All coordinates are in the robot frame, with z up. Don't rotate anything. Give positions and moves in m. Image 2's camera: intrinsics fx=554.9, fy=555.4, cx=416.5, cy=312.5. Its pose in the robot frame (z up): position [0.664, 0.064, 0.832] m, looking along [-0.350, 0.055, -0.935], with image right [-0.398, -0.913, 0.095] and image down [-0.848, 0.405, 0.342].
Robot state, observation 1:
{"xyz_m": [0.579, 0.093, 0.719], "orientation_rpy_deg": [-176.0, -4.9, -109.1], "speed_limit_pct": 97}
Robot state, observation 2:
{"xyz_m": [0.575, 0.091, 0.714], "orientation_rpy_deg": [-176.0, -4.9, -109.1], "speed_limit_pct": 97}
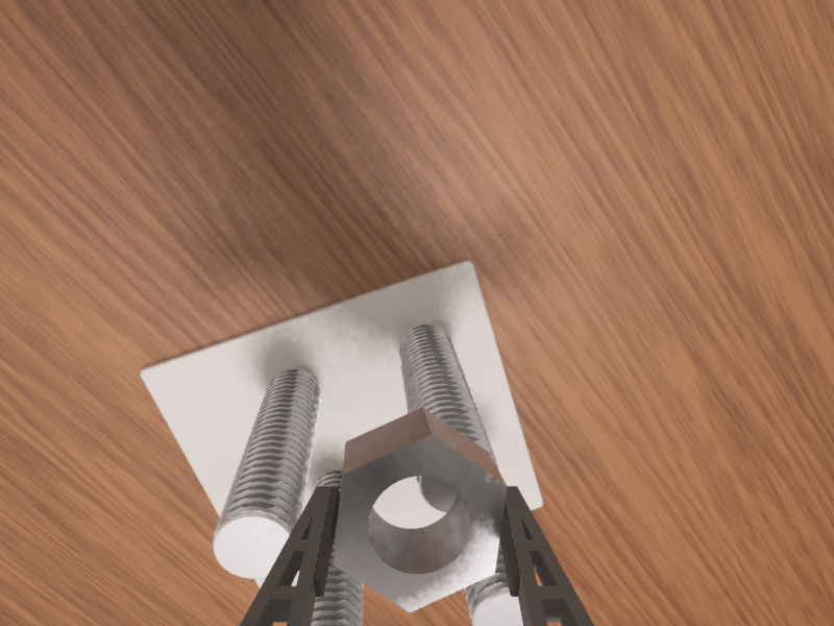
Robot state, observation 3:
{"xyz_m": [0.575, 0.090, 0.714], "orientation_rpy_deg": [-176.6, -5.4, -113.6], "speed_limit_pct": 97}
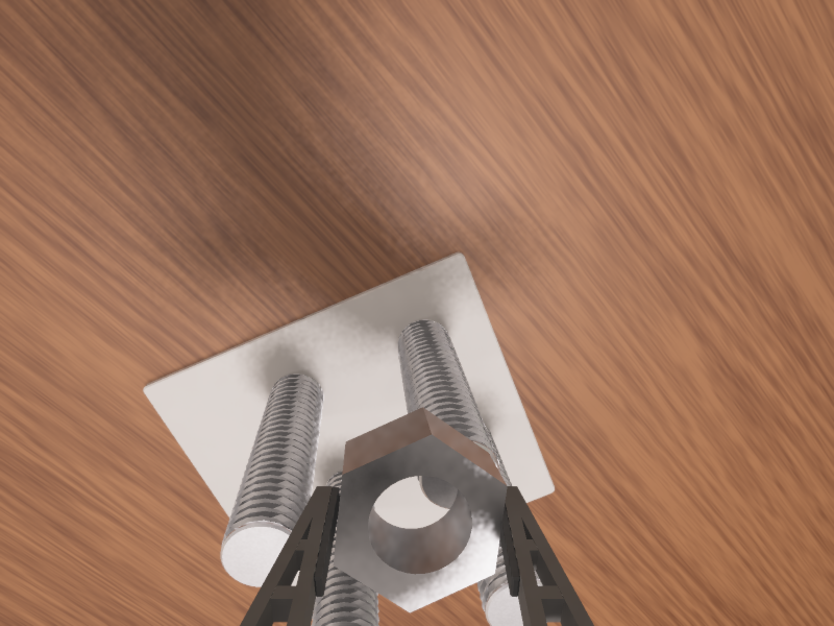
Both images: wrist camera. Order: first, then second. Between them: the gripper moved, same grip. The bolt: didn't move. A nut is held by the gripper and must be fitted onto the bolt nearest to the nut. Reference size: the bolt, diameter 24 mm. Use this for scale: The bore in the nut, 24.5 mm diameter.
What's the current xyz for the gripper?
[0.575, 0.090, 0.714]

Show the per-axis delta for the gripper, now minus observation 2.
[0.000, -0.001, 0.000]

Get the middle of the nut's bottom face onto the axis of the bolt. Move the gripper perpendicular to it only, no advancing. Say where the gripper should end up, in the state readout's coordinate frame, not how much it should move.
[0.568, 0.078, 0.714]
